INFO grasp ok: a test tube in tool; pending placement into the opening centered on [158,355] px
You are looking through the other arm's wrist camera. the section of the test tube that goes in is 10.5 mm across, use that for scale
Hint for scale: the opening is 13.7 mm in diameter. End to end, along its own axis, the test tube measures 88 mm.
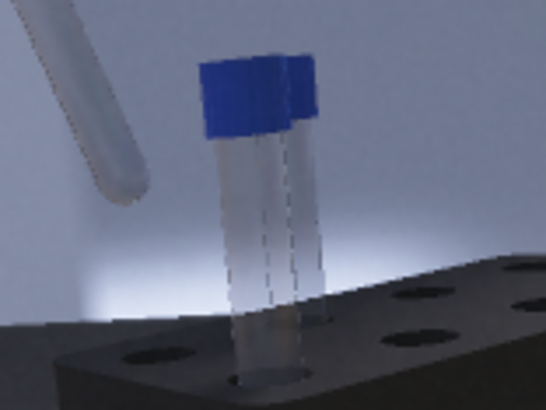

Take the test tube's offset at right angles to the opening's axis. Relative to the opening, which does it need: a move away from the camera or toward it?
toward
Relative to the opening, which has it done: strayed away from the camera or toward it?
away
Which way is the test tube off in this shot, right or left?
It's off to the left.
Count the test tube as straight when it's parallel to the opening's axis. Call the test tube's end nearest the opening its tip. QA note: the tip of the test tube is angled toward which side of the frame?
Right
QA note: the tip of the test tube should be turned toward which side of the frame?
Left
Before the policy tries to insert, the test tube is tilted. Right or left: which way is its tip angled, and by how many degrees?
Right, 18 degrees
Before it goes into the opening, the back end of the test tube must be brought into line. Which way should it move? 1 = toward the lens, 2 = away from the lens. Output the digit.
1
